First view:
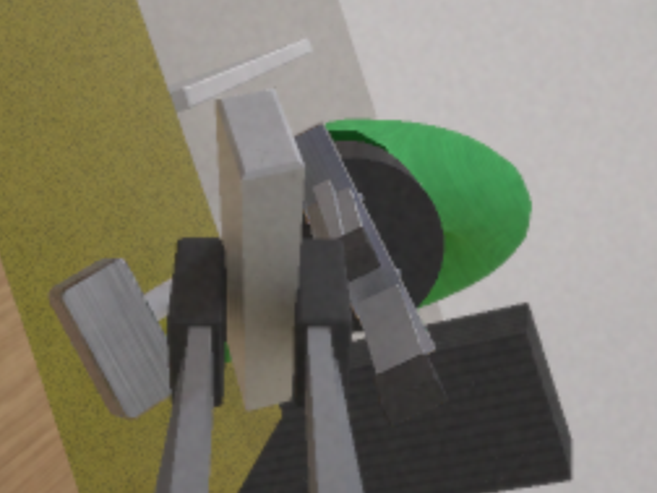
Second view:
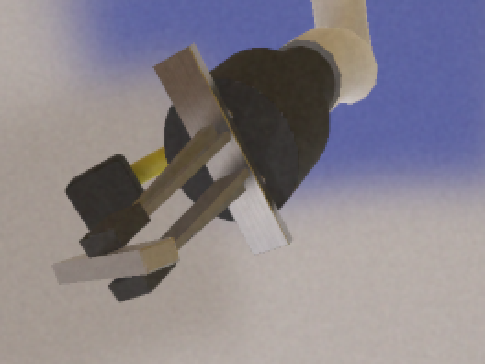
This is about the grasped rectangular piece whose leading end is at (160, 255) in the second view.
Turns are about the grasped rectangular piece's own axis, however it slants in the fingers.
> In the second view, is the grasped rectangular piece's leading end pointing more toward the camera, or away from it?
Toward

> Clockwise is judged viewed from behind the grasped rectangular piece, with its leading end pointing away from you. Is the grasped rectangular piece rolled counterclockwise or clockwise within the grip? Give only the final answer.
Counterclockwise

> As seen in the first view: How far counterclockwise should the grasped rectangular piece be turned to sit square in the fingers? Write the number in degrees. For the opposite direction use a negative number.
-15

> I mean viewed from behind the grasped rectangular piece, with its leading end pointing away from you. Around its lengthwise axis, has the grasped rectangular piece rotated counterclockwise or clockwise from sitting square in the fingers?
Counterclockwise
